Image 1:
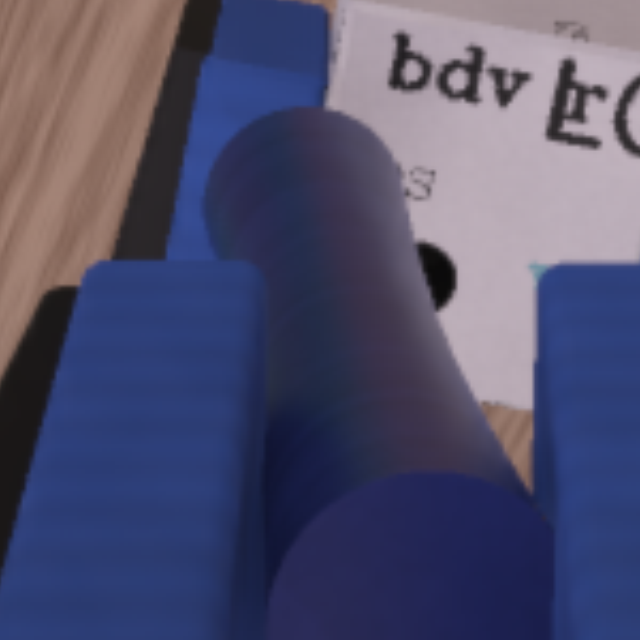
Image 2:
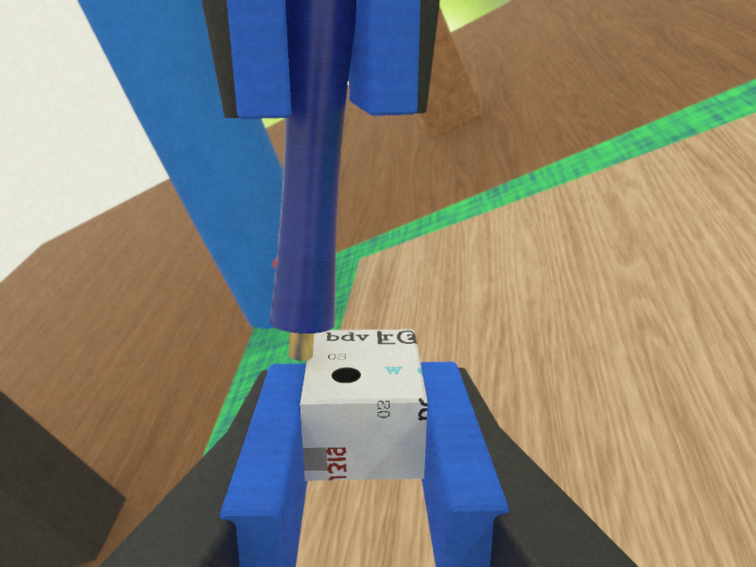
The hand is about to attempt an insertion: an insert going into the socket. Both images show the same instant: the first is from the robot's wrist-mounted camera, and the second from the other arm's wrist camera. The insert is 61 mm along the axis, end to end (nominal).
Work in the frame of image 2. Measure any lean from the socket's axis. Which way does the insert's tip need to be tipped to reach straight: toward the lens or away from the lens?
Away from the lens, by 8.9°.

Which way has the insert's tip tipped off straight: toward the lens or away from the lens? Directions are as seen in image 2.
Toward the lens, by 8.9°.

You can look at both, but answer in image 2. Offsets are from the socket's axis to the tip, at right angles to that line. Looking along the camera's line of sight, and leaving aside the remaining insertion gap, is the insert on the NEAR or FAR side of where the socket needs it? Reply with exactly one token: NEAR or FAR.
FAR

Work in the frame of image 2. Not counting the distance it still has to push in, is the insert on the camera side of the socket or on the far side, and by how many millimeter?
On the far side, 6.3 mm.

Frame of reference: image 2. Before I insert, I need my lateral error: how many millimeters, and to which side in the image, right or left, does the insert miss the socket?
8.0 mm, left

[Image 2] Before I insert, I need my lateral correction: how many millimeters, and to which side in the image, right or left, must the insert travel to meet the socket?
8.0 mm, right

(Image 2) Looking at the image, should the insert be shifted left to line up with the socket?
No

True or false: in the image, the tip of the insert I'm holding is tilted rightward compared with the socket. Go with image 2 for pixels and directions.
False

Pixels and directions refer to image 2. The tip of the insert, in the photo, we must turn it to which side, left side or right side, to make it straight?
right

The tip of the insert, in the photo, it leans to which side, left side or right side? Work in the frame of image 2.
left
